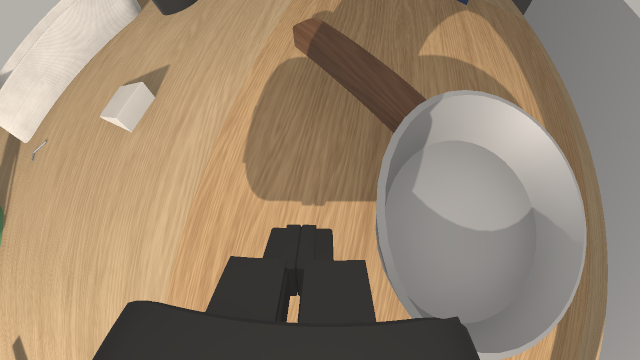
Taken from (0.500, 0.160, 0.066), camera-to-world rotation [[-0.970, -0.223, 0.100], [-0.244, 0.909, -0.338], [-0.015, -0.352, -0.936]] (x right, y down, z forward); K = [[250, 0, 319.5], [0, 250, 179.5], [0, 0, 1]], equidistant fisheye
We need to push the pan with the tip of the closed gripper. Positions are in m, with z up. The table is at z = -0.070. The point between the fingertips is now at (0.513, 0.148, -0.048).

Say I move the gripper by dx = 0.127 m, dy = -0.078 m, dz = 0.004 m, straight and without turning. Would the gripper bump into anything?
No

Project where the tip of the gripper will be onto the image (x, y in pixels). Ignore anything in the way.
(165, 77)

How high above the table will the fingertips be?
0.026 m

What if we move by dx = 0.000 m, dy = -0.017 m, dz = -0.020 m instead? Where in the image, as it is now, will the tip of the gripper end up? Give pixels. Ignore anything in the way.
(314, 213)

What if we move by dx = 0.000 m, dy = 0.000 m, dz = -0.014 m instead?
(304, 242)
